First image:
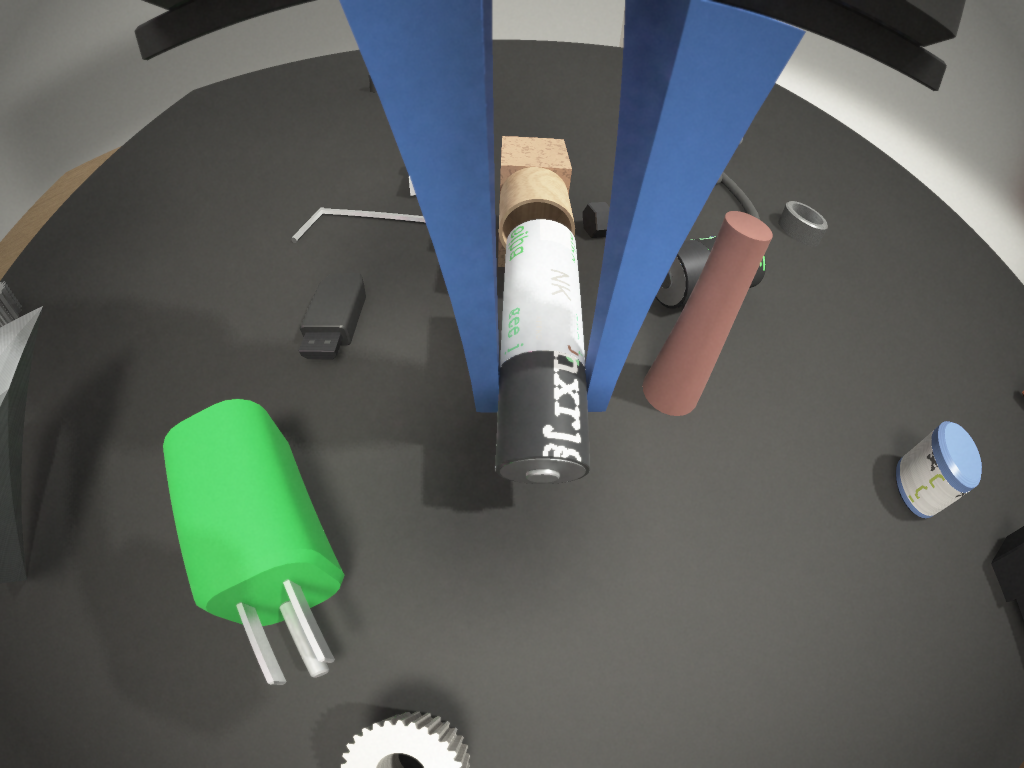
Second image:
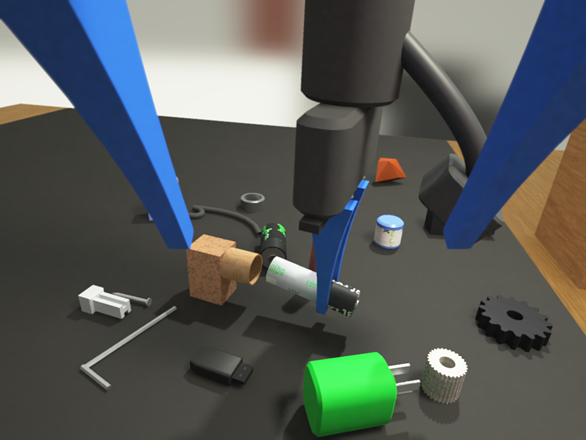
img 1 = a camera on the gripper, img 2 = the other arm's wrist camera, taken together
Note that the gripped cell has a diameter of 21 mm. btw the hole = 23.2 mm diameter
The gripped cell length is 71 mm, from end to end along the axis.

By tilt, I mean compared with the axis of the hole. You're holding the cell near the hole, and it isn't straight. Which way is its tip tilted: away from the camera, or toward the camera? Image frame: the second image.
toward
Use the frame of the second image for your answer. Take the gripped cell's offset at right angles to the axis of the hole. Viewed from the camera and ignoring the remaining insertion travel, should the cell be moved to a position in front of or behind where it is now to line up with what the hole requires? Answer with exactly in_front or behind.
behind
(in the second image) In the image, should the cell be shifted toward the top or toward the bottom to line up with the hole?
Toward the bottom
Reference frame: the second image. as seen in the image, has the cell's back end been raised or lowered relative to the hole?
it's been lowered.
